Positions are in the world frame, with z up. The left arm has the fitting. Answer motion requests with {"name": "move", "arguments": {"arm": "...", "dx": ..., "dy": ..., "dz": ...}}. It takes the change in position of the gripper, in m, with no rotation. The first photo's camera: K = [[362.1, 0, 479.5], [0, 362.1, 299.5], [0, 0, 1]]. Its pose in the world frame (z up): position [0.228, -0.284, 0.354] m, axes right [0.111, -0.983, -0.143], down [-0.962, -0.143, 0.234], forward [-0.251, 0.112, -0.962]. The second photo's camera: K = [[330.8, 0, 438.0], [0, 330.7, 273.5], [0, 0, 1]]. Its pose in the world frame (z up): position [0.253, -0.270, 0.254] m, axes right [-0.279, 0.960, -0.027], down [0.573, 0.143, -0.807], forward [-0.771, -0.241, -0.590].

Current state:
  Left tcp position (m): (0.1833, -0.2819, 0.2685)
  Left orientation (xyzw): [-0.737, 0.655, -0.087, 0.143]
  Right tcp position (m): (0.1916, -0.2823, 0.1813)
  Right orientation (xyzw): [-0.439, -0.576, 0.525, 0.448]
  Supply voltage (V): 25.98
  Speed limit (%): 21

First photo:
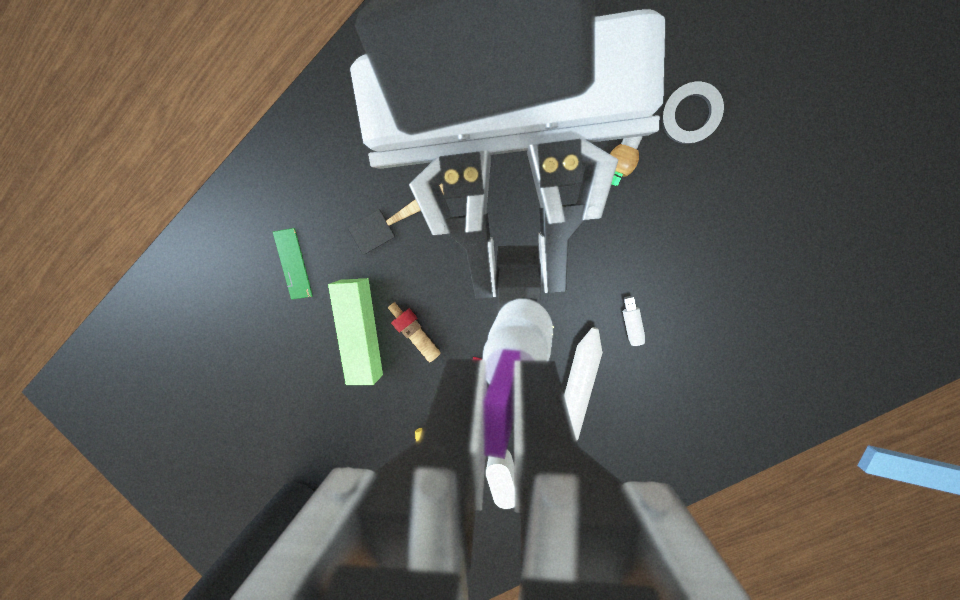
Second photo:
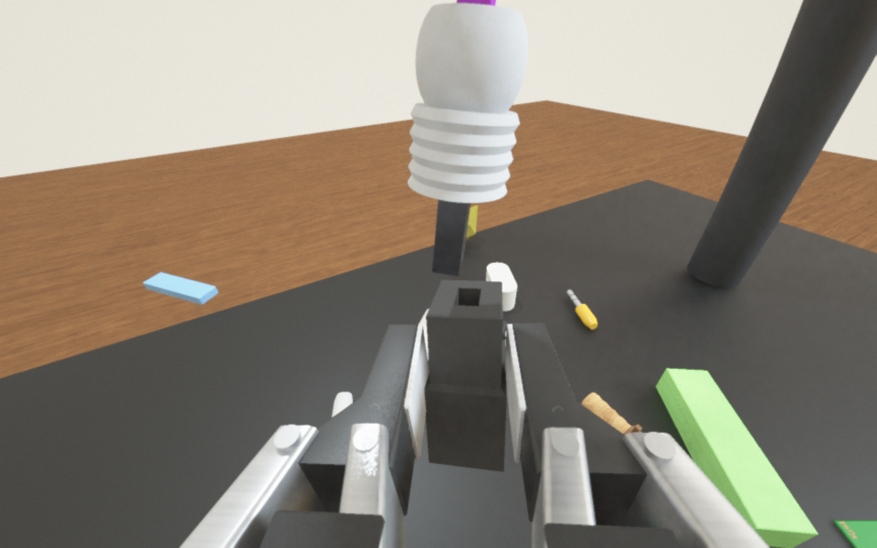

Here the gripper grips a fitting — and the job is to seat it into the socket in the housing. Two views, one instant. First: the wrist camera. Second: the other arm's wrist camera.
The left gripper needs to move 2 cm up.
{"name": "move", "arguments": {"arm": "left", "dx": 0.0000, "dy": 0.0000, "dz": 0.0200}}
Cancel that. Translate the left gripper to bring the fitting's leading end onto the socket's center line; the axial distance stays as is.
{"name": "move", "arguments": {"arm": "left", "dx": -0.0073, "dy": 0.0031, "dz": -0.0016}}
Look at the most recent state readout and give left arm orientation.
[-0.737, 0.655, -0.087, 0.143]
